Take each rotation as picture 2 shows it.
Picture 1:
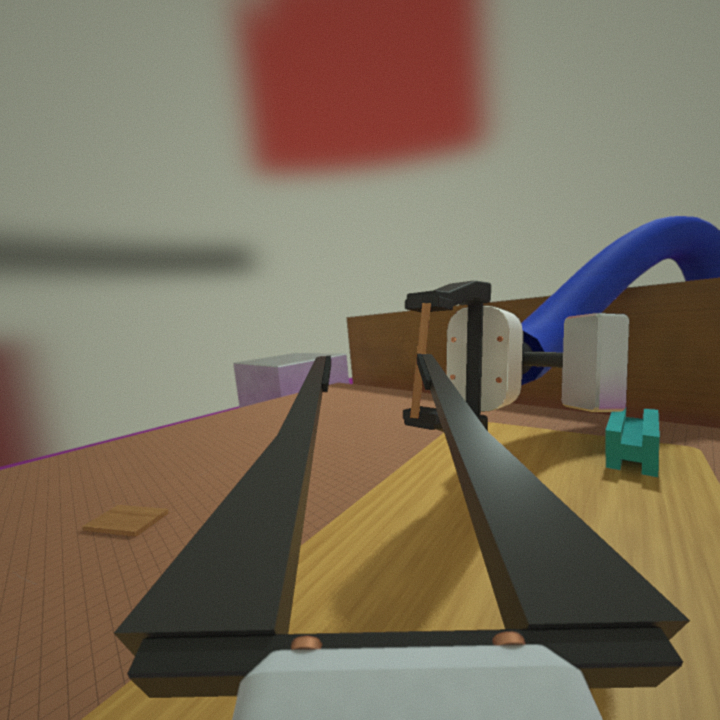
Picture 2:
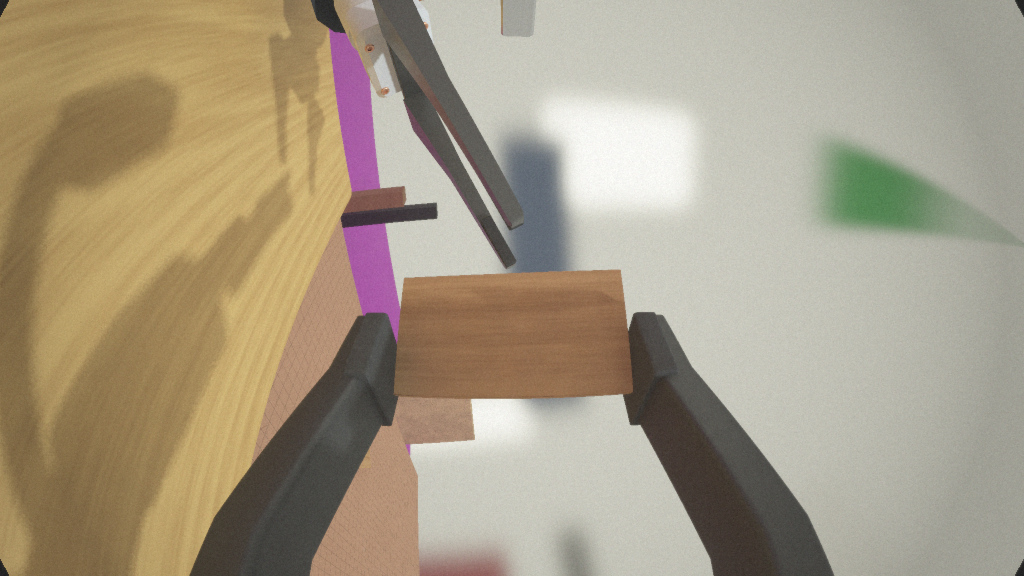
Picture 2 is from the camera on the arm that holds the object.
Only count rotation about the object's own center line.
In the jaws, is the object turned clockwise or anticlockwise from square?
Anticlockwise
